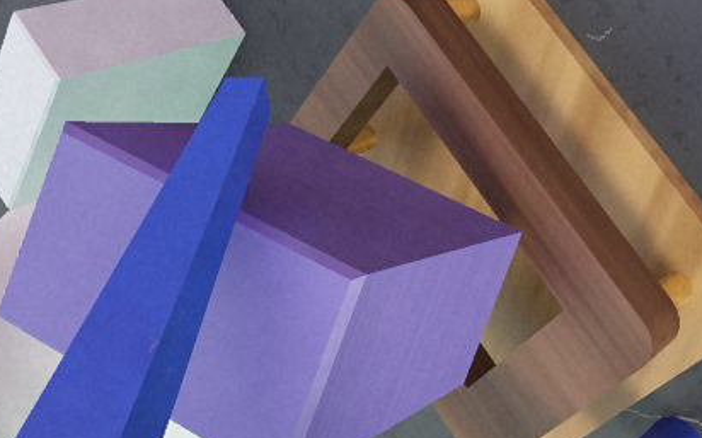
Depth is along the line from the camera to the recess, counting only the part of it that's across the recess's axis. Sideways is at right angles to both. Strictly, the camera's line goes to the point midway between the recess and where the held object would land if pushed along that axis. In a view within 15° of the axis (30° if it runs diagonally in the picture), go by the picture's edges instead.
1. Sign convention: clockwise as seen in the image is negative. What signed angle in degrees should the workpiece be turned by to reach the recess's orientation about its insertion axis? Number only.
-30
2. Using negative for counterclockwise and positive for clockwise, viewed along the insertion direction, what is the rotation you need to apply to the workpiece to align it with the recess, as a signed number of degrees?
+30°
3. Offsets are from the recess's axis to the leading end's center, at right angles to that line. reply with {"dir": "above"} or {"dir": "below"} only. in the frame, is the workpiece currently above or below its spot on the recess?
{"dir": "above"}
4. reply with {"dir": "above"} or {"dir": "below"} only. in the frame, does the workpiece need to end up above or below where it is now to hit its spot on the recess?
{"dir": "below"}
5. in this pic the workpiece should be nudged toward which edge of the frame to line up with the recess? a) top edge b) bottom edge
b
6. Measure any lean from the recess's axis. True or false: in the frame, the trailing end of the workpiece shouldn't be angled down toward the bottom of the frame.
False
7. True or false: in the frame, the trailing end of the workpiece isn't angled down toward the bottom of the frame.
True
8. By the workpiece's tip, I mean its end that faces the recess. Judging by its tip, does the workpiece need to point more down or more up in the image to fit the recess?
up
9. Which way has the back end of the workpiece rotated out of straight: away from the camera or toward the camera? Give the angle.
Toward the camera, 24°
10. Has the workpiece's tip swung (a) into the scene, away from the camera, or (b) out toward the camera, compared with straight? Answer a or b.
a
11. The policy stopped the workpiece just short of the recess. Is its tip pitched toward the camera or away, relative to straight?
Its tip is pitched away from the camera.
